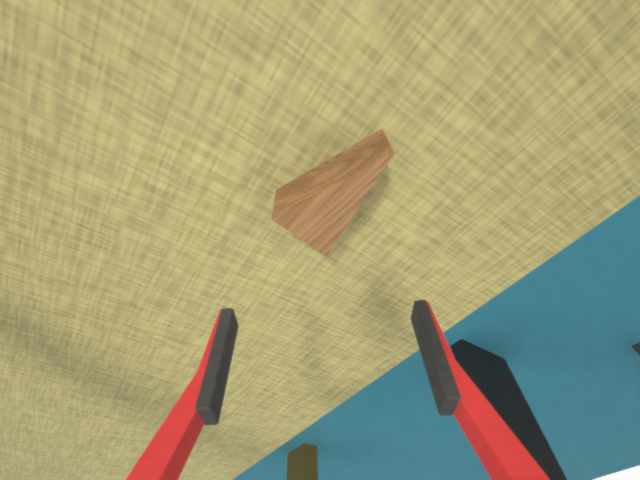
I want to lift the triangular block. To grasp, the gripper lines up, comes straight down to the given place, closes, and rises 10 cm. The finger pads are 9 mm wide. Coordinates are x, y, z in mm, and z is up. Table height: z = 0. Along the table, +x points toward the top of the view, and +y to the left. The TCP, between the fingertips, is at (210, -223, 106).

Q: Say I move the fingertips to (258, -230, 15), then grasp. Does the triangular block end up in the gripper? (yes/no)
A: no

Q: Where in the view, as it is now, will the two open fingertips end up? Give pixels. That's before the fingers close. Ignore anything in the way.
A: (264, 125) and (399, 119)

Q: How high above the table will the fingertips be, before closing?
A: 15 mm

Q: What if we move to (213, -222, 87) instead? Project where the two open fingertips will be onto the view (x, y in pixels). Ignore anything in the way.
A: (240, 279) and (401, 272)

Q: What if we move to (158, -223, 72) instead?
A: (260, 327) and (382, 322)

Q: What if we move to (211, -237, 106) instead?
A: (269, 313) and (446, 306)

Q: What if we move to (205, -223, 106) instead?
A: (238, 324) and (409, 317)

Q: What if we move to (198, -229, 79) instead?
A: (261, 289) and (406, 283)

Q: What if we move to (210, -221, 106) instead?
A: (231, 316) and (407, 309)

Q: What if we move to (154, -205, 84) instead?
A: (227, 349) and (355, 344)

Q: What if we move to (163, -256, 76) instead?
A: (315, 325) and (442, 320)
